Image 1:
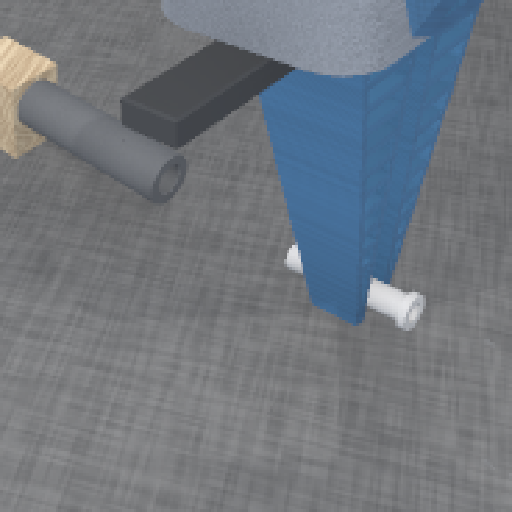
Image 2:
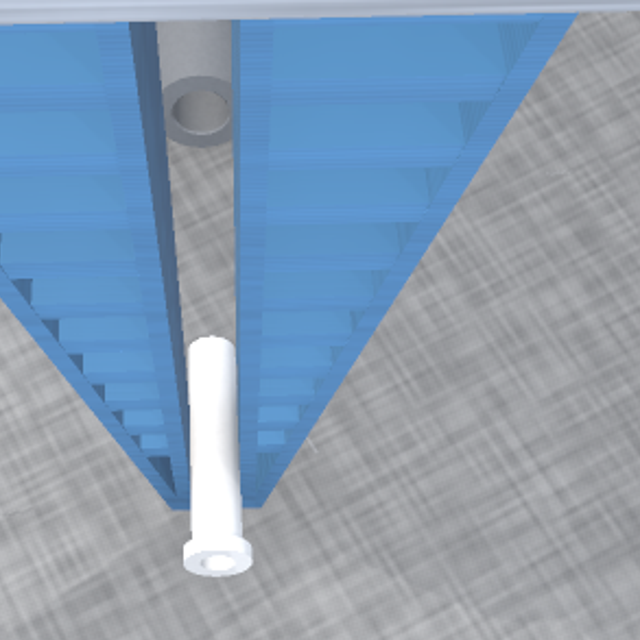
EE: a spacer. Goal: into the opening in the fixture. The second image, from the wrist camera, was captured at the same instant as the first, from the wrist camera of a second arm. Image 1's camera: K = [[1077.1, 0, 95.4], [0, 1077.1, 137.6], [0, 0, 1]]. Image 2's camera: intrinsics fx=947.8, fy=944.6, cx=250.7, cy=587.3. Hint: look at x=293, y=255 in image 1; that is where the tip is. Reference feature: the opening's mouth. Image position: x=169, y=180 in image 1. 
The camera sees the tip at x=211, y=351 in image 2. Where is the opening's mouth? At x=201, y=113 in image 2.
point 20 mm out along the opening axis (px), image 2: x=205, y=227
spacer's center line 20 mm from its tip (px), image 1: x=364, y=289
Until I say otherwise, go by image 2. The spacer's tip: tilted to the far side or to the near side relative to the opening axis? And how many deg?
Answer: far side, 7 deg
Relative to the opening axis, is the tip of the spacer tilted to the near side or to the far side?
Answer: far side
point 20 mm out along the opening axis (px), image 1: x=230, y=215
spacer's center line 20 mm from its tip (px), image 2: x=215, y=475
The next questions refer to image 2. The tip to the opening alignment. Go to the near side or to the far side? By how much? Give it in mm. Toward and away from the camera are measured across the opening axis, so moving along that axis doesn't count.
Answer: near side, 1.2 mm
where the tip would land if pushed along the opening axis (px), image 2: x=202, y=119
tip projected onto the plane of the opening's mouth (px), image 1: x=169, y=183
